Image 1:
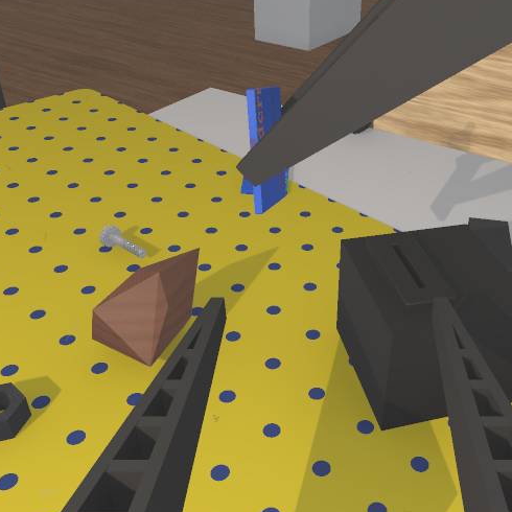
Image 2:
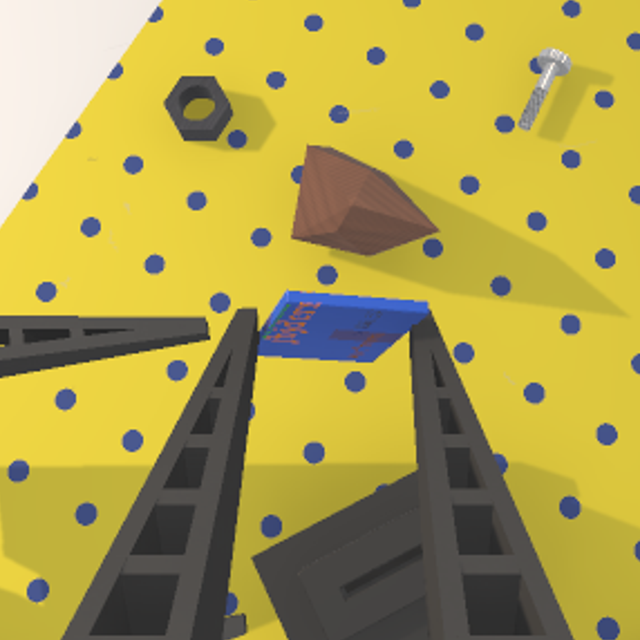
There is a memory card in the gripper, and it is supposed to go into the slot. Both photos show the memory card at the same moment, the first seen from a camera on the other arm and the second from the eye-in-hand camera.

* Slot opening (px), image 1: (408, 264)
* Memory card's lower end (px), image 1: (271, 204)
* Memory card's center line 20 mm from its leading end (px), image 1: (267, 133)
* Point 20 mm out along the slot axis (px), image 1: (415, 210)
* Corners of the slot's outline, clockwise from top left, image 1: (391, 244), (398, 243), (426, 286), (419, 287)
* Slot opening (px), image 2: (396, 565)
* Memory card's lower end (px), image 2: (311, 354)
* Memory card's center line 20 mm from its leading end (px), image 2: (339, 323)
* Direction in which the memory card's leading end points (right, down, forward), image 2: [-0.28, 0.37, 0.88]
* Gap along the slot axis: 0.0254 m
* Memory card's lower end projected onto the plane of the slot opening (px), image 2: (317, 371)
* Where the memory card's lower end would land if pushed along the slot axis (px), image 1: (273, 277)

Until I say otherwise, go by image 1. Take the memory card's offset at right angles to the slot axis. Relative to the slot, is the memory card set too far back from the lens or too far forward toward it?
Too far forward toward the lens, 10.8 mm.

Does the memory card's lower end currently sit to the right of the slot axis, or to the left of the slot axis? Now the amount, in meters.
Left, 0.0420 m

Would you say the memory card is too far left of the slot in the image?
Yes

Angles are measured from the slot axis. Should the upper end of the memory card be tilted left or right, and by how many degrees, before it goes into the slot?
Right, 5 degrees

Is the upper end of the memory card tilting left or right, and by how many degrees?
Left, 5 degrees

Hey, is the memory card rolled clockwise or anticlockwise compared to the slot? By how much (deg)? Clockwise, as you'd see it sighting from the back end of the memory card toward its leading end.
Clockwise, 27 degrees

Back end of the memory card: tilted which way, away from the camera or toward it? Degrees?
Away from the camera, 17°

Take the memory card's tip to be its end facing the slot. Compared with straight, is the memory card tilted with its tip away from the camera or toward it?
It's tilted with its tip toward the camera.

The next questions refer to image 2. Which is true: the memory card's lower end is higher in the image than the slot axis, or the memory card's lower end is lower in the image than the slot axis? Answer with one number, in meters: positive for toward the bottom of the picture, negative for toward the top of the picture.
-0.0400

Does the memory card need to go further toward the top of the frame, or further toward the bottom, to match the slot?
Further toward the bottom
